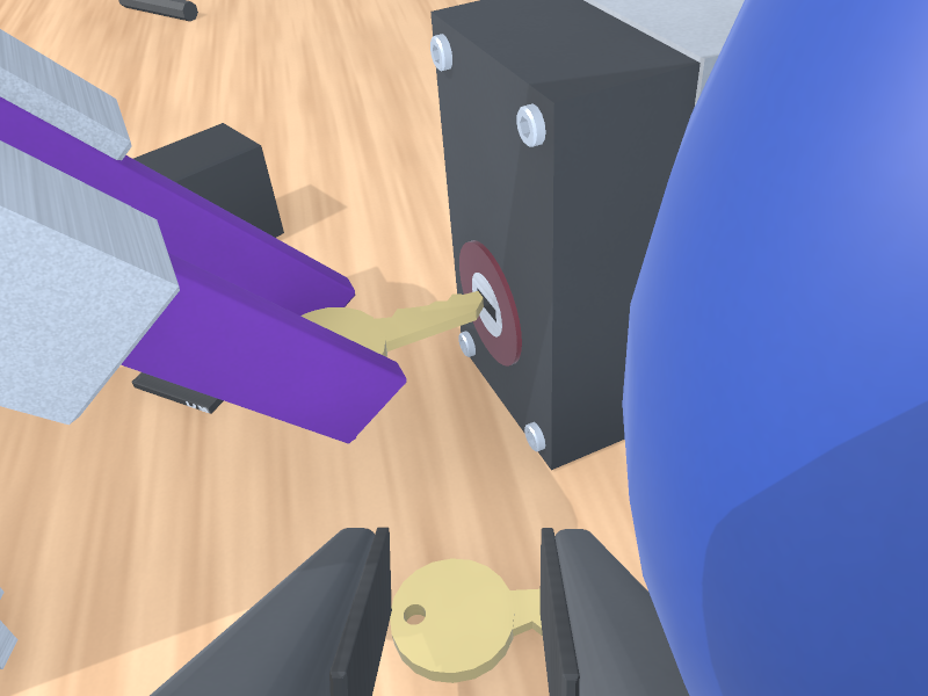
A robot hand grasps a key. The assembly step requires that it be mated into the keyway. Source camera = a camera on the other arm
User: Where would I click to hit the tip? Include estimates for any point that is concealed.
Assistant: x=480, y=299
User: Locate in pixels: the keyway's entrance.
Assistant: x=486, y=304
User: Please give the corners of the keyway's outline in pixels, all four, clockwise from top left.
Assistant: x=477, y=287, x=495, y=310, x=496, y=323, x=477, y=299
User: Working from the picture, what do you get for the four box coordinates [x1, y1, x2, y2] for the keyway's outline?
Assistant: [477, 287, 496, 323]
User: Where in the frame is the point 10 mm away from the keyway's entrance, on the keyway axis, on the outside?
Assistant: x=443, y=320
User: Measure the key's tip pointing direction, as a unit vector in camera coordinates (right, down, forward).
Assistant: [0.90, -0.33, 0.29]
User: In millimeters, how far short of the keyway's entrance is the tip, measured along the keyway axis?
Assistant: 1.3 mm
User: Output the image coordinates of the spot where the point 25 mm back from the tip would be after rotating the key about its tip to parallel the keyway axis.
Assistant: x=367, y=338
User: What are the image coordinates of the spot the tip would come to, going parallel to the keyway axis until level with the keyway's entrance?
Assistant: x=486, y=297
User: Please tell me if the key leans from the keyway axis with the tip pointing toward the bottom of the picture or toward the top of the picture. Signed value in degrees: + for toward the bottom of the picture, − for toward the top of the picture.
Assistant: 0
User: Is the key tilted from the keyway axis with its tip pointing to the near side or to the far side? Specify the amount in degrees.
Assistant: 0 degrees
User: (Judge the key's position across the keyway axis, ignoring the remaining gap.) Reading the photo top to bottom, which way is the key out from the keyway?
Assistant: Toward the top
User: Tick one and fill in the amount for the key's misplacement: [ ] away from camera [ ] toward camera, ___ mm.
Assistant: Toward camera, 1.3 mm
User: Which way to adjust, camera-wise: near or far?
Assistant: Far.
